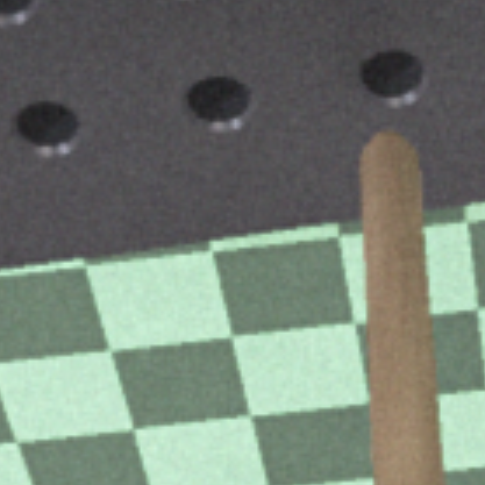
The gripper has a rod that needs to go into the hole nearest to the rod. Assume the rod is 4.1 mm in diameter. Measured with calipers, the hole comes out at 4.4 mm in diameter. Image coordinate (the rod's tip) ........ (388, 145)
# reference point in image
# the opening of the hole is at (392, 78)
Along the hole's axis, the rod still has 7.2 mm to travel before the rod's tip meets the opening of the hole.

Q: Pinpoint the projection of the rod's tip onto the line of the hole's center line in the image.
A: (397, 147)
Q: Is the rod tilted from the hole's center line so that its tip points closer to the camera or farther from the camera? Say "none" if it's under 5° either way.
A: farther
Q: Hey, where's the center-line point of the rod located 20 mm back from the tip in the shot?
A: (397, 301)
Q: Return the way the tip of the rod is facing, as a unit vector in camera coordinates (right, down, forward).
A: [-0.02, -0.57, 0.82]
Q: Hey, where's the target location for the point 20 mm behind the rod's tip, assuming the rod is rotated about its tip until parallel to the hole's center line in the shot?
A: (403, 359)
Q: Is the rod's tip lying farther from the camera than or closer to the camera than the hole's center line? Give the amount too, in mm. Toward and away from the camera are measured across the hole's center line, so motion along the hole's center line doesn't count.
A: 0.3 mm closer
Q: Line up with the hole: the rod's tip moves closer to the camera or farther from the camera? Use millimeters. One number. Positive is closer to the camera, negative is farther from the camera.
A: -0.3
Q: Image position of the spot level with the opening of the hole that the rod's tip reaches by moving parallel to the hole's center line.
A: (382, 76)
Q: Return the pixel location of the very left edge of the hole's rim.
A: (361, 81)
